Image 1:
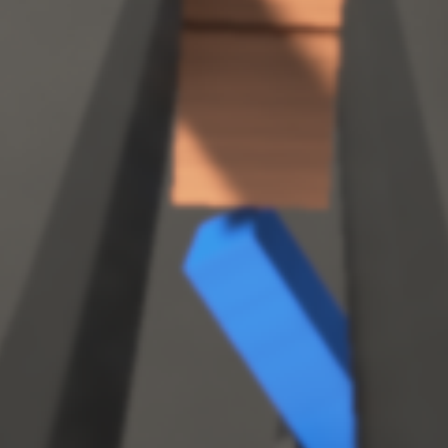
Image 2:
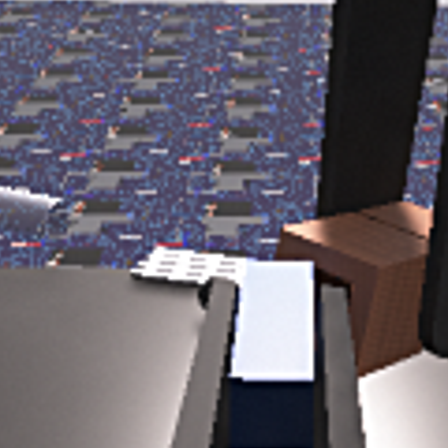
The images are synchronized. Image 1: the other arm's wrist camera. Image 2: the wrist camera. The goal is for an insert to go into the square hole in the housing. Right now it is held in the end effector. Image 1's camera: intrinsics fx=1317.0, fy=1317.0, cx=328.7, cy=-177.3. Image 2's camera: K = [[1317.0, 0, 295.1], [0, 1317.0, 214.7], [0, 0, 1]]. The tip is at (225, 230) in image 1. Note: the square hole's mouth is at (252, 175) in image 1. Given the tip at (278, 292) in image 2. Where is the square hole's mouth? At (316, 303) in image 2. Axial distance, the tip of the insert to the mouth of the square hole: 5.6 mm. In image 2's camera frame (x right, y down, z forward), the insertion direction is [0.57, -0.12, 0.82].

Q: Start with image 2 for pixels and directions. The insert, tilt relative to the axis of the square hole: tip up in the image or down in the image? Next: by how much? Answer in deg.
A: 19° up
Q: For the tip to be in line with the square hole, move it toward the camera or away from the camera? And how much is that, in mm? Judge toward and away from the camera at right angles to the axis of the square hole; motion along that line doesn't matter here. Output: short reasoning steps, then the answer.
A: Image 2: tip at (278, 292), square hole at (316, 303)
Image 1: tip at (225, 230), square hole at (252, 175)
Let g be the gap along the axis, d the offset away from image 2's camera, and s the offset downward in image 2
s ≈ -2.8 mm
In image 2 it looks 4.3 mm out along the axis: 0.58 g + 0.82 d + 0.01 s = 4.3
In image 1 it looks 5.8 mm out along the axis: 0.92 g - 0.22 d - 0.32 s = 5.8
Solving: g = 5.6 mm, d = 1.3 mm
Answer: 1.3 mm toward
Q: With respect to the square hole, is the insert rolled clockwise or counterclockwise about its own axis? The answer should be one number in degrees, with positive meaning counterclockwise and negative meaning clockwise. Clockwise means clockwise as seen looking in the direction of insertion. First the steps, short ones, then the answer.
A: Across its tip, its midline runs from (245, 291) to (311, 292)
Matched to the square hole, that would run from (246, 286) to (310, 298)
So it's rolled about 10° counterclockwise
Answer: 10
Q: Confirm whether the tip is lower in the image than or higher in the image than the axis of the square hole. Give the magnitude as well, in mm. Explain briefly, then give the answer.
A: Tip at (278, 292), square hole at (316, 303)
Gap along the axis ≈ 5.6 mm
Pushed straight in, it lands at (303, 285)
Its miss has a component of 21.3 px up in the image
Scale that way ≈ 7.61 px/mm
Offset = 21.3 / 7.61 = 2.8 mm
Answer: 2.8 mm higher
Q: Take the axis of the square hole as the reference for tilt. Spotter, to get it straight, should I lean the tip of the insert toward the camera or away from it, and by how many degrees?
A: Toward the camera, 30°
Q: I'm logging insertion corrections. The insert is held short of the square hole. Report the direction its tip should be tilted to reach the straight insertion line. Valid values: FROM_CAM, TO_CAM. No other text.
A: TO_CAM
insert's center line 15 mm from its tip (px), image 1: (298, 339)
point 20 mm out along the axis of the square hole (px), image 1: (243, 348)
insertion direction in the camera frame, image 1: [0.06, -0.99, -0.13]
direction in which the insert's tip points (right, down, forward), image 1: [-0.52, -0.84, -0.14]
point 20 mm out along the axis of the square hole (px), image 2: (224, 332)
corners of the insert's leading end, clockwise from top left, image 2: (245, 260), (312, 261), (311, 323), (245, 322)
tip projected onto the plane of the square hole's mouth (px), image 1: (227, 180)
